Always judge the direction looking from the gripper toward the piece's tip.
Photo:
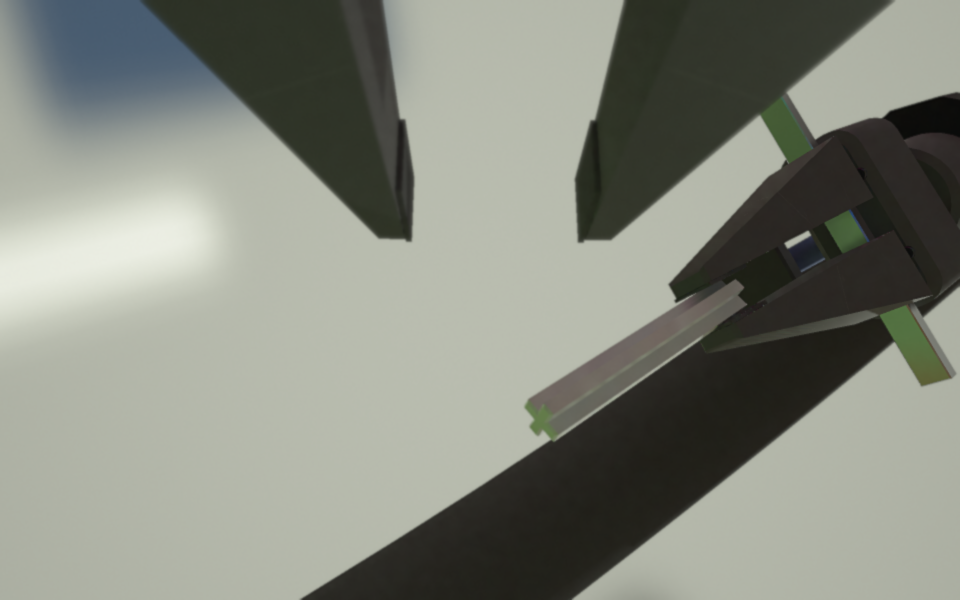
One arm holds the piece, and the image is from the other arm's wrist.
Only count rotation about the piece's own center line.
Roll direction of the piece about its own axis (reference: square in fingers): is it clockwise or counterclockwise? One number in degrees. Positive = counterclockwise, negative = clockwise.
-19
